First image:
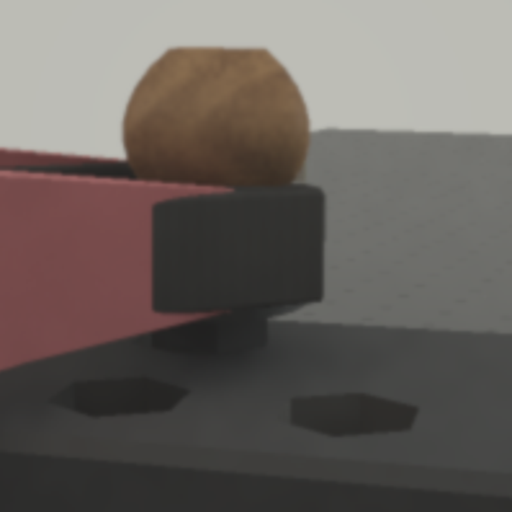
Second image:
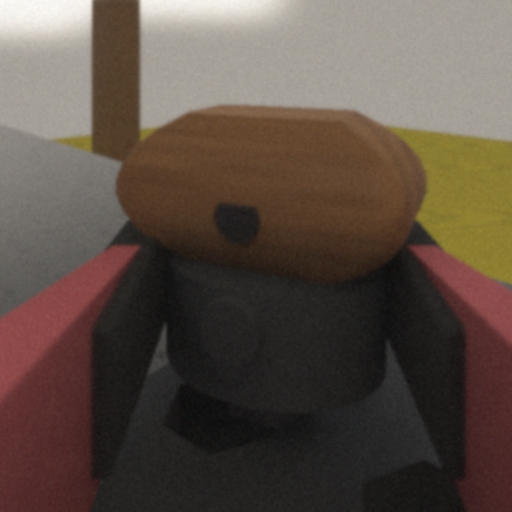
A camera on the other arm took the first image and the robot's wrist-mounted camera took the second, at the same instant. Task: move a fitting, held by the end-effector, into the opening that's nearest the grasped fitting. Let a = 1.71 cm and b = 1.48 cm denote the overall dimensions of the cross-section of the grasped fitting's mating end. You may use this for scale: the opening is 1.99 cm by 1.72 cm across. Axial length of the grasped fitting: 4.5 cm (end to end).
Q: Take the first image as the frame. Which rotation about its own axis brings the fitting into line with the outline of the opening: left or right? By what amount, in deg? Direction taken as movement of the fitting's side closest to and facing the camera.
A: Left, 14°

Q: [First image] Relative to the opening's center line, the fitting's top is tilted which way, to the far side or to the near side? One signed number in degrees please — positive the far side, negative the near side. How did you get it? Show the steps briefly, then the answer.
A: If it were straight, the fitting would be seen about 76° from end-on
It's seen about 76° from end-on
Its top leans 76 - 76 = 0°
Answer: 0

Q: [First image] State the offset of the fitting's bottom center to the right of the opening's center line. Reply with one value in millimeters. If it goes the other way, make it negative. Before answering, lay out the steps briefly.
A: Bottom at (219, 340), opening at (192, 338)
Gap along the axis ≈ 1.2 mm
Pushed straight in, it lands at (219, 347)
Its miss has a component of 26.3 px right
Scale that way ≈ 6.35 px/mm
Offset = 26.3 / 6.35 = 4.1 mm
Answer: 4.1

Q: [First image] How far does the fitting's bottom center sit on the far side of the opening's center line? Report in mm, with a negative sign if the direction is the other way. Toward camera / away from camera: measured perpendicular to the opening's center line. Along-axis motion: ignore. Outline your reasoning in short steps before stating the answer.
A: The first image: bottom at (219, 340), opening at (192, 338)
The second image: bottom at (273, 394), opening at (224, 407)
Let g be the gap along the axis, d the offset away from the first image's camera, and s the offset to the right in the first image
s ≈ 4.1 mm
In the first image it looks -0.4 mm out along the axis: 0.97 g + 0.23 d = -0.4
In the second image it looks 7.7 mm across the axis (right is positive): -0.9 d + 0.43 s = 7.7
Solving: g = 1.2 mm, d = -6.6 mm
Answer: -6.6

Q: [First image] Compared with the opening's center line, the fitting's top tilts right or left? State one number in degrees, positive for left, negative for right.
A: 0
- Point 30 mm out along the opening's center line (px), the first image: (192, 150)
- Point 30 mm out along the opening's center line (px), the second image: (224, 215)
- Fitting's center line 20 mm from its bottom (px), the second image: (273, 268)
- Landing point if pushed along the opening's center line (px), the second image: (273, 401)

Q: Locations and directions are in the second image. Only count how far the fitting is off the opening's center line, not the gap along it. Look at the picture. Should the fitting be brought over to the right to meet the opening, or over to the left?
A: left
